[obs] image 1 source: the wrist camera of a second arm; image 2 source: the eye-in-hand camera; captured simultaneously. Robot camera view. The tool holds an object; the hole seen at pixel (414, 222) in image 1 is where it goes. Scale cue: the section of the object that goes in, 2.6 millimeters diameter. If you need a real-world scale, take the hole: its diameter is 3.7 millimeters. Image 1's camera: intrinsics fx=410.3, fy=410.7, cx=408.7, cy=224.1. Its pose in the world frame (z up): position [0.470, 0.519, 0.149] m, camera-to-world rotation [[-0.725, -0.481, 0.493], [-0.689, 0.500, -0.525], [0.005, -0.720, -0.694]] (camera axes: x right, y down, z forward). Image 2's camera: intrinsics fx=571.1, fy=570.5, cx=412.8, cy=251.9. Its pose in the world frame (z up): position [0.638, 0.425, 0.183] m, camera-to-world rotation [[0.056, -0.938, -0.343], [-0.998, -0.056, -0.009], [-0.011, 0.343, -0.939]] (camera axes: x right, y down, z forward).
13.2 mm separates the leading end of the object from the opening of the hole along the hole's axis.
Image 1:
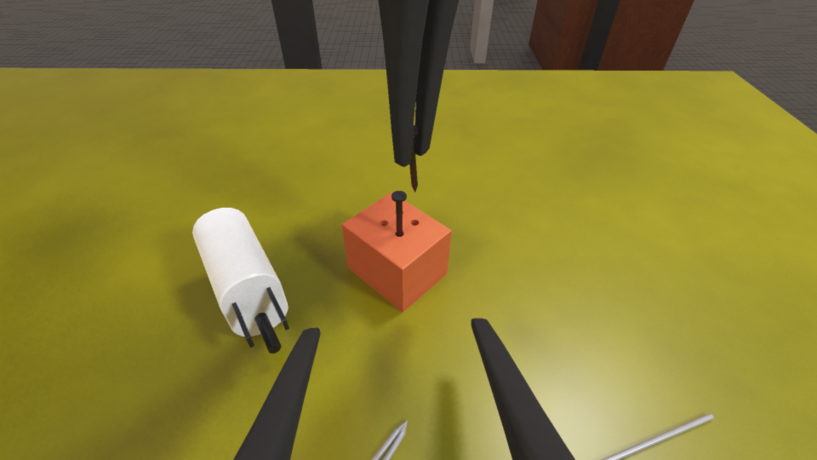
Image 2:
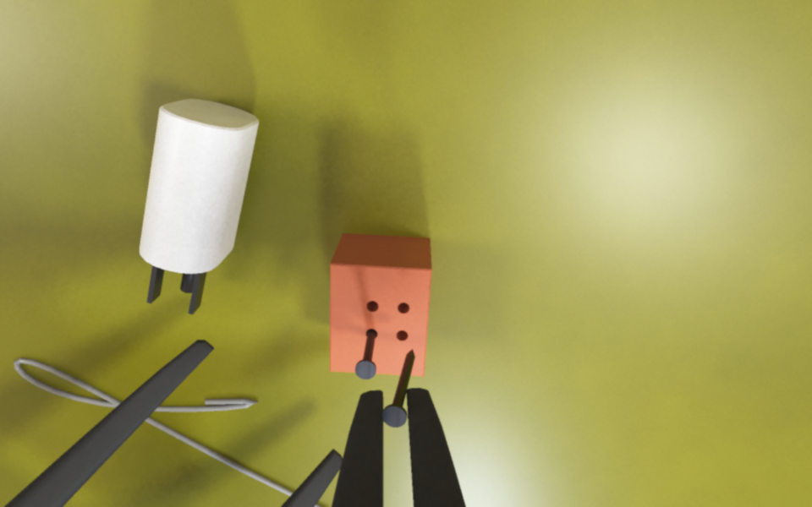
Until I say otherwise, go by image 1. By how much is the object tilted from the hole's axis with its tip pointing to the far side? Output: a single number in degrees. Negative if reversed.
+6

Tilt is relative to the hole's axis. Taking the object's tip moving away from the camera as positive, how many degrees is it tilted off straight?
6°

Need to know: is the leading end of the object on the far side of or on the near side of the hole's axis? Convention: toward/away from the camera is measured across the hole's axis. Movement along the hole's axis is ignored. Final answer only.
far side

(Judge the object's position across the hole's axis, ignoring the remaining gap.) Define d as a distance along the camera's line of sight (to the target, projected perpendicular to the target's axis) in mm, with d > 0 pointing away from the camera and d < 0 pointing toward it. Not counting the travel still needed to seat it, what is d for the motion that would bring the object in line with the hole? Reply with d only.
-4.3

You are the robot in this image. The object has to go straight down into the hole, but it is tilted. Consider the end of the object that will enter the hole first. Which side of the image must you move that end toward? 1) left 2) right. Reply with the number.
1
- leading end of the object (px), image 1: (415, 192)
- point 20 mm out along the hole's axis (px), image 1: (415, 185)
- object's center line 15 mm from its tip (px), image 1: (412, 164)
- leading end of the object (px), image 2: (412, 349)
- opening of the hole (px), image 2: (402, 335)
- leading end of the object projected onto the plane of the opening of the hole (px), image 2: (412, 327)
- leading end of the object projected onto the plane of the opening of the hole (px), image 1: (414, 215)
